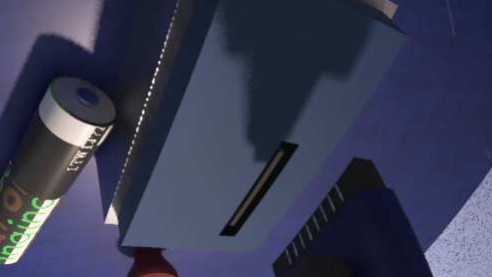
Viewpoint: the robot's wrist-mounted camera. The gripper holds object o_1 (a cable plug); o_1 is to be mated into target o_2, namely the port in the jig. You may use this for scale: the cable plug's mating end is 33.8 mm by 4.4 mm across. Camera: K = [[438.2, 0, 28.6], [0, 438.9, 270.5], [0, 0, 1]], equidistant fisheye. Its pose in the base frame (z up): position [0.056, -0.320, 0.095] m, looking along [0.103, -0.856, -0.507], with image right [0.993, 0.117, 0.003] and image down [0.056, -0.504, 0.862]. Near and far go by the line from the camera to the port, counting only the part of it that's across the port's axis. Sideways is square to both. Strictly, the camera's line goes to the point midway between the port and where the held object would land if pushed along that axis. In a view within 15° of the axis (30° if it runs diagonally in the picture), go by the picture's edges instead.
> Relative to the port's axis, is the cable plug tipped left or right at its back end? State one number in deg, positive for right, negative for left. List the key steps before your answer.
Leading end at (317, 218)
10 mm back along its center line: (334, 263)
If it were straight, that would be at (334, 263)
The difference has a component of 0.2 px left
At about 5.2 px/mm, that's 0.2 / 5.2 = 0.0 mm
Its back end leans asin(0.0 / 10) = 0° that way
Final answer: 0
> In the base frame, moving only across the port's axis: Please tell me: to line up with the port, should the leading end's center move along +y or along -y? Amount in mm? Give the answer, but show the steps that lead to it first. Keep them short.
Move right ≈ -10.7 mm, along [0.68, 0.74, 0.00]
Move farther from the camera ≈ 10.1 mm, along [0.74, -0.68, 0.00]
y: -10.7 × 0.74 + 10.1 × -0.68 = -14.8 mm
Final answer: -y, 14.8 mm
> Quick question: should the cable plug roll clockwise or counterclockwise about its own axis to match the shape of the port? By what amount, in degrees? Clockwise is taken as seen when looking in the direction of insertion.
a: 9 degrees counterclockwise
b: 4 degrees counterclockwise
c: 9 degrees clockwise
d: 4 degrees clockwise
d
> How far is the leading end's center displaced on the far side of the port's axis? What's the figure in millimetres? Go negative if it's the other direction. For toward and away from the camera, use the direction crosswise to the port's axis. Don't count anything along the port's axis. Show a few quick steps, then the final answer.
Leading end at (317, 218), port at (256, 194)
Gap along the axis ≈ 17.7 mm
Pushed straight in, it lands at (287, 151)
Its miss has a component of 27.4 px closer to the camera
Scale that way ≈ 2.7 px/mm
Offset = 27.4 / 2.7 = 10.1 mm
Final answer: -10.1
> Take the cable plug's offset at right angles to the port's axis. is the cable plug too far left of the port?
no
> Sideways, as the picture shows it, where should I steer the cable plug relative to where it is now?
Further left
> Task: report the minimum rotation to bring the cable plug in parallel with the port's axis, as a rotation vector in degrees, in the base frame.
[0, 0, 0]
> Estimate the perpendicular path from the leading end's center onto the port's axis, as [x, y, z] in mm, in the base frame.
[0.2, -14.7, 0.0]
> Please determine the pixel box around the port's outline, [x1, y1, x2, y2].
[218, 140, 299, 236]
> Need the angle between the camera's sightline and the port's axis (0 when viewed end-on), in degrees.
55 degrees
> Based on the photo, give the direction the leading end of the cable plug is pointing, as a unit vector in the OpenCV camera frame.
[0.00, -0.86, 0.51]
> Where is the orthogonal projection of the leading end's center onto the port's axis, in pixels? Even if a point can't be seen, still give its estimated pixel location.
(278, 259)
